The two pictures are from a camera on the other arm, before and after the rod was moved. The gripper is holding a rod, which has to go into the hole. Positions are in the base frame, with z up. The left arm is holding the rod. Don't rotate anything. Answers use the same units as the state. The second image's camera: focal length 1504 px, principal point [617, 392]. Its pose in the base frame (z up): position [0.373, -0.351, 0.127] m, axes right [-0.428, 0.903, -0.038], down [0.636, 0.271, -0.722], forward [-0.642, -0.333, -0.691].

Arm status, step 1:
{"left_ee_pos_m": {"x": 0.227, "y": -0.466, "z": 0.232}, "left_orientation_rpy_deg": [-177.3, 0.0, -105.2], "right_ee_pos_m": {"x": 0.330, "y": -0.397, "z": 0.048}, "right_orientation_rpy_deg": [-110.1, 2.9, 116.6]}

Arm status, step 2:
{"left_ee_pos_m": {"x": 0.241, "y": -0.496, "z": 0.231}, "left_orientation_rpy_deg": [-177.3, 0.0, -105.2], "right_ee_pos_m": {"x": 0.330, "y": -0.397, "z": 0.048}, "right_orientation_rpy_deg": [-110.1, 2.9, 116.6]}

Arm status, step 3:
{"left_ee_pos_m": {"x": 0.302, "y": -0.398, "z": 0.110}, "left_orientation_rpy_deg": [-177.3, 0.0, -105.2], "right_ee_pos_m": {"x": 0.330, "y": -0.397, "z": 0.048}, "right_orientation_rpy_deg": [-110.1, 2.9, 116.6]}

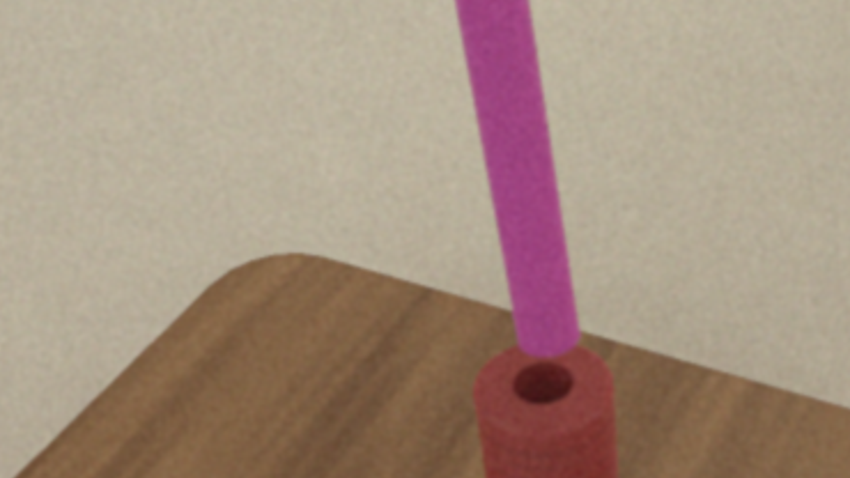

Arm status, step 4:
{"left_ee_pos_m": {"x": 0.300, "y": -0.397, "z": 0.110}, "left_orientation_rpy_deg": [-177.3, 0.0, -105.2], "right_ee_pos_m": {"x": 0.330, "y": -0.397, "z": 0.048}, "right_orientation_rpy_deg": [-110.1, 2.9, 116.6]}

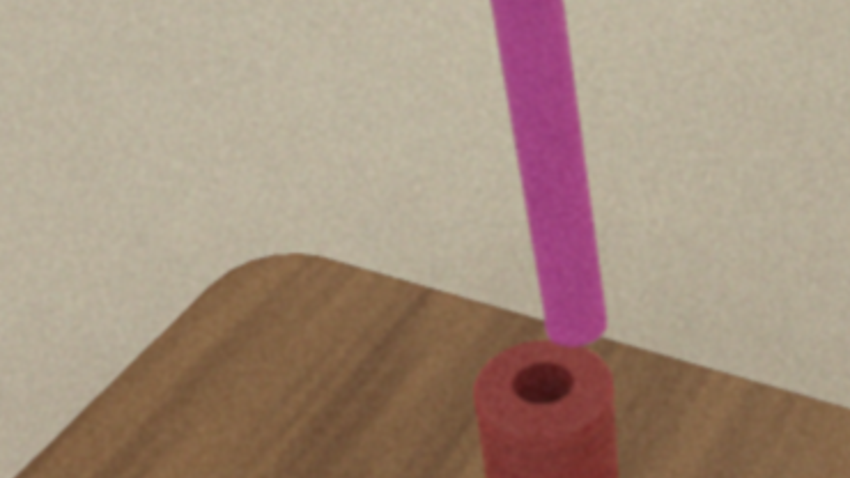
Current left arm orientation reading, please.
[-177.3, 0.0, -105.2]
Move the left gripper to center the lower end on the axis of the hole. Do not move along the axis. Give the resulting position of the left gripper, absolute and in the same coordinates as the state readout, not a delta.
{"x": 0.300, "y": -0.400, "z": 0.110}
